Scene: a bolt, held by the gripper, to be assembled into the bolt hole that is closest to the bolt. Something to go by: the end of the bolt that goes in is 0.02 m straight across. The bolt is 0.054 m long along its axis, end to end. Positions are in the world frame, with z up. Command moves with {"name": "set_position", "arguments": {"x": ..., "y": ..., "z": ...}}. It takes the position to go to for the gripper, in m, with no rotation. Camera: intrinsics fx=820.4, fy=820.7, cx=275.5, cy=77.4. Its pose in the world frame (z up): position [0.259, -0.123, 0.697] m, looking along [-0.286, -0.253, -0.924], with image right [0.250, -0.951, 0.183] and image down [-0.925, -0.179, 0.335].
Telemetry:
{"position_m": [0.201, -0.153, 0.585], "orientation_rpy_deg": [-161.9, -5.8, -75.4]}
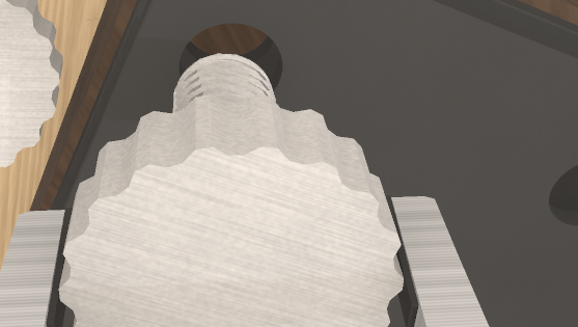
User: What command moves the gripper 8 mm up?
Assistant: {"name": "set_position", "arguments": {"x": 0.201, "y": -0.153, "z": 0.593}}
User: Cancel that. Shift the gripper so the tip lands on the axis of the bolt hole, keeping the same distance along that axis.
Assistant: {"name": "set_position", "arguments": {"x": 0.205, "y": -0.154, "z": 0.586}}
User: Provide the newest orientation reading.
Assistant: [-161.9, -5.8, -75.4]
